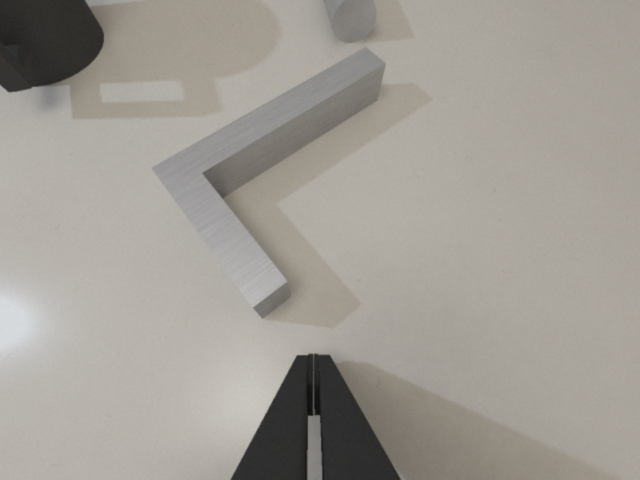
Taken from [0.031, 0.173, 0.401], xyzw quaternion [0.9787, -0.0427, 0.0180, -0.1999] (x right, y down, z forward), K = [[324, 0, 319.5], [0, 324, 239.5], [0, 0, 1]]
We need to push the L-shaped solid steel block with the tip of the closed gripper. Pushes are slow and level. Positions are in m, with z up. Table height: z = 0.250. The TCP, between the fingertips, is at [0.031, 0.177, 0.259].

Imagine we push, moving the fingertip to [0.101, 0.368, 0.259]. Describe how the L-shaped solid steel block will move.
It slides along with almost no turn.

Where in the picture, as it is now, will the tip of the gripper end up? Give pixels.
[397, 42]
